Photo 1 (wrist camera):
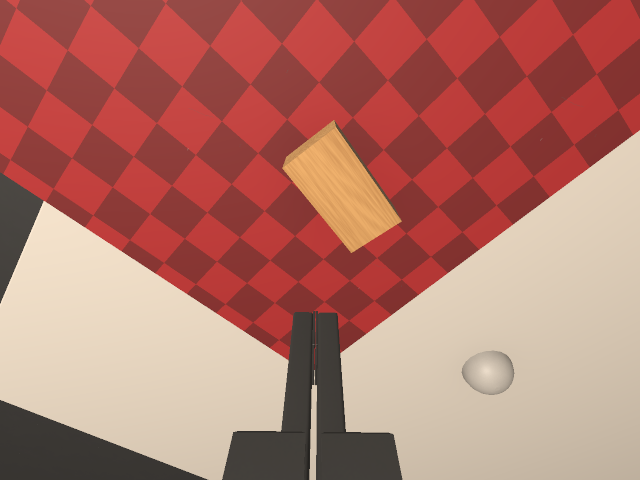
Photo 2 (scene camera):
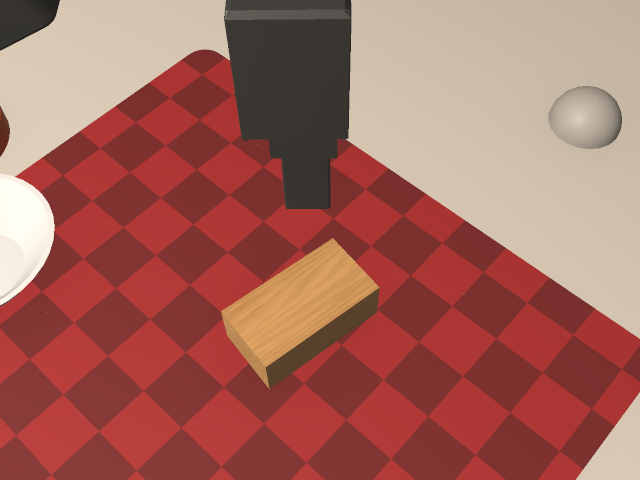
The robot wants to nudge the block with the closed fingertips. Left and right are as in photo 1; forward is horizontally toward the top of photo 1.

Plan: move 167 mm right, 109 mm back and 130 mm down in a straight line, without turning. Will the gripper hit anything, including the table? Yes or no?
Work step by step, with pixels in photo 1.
Path of the gripper's tip: (315, 330) to (509, 320)
Height above the table: 159 mm to 29 mm
Nothing is in the way.
Answer: No
